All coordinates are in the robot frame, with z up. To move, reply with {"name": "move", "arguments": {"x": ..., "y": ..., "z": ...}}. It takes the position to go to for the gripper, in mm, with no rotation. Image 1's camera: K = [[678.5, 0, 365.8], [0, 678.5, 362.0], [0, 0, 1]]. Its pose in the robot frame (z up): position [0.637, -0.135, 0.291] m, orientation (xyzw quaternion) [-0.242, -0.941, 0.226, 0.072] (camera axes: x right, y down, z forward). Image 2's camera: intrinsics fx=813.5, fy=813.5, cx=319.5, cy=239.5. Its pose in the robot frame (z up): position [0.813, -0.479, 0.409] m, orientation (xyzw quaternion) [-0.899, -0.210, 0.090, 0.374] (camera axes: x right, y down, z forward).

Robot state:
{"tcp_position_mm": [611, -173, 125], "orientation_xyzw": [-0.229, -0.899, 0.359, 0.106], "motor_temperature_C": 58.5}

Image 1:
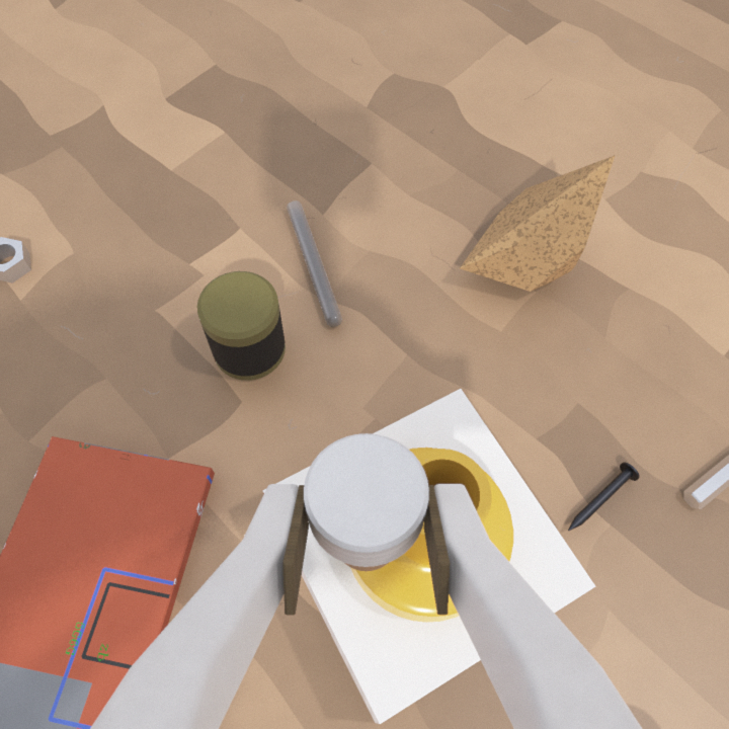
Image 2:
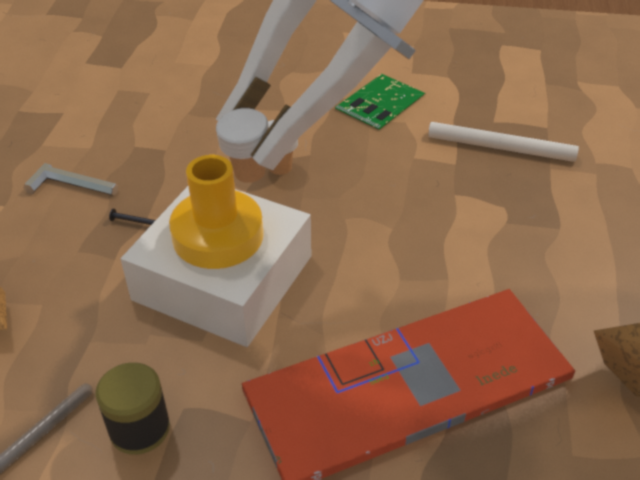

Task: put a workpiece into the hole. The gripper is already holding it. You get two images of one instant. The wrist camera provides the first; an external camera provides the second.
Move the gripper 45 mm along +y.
{"name": "move", "arguments": {"x": 611, "y": -128, "z": 125}}
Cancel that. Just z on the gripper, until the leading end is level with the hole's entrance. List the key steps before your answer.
Now at [611, -173, 125]
Move by [0, 0, -7]
x: 611 + 0 = 611
y: -173 + 0 = -173
z: 125 - 7 = 118
So: {"name": "move", "arguments": {"x": 611, "y": -173, "z": 118}}
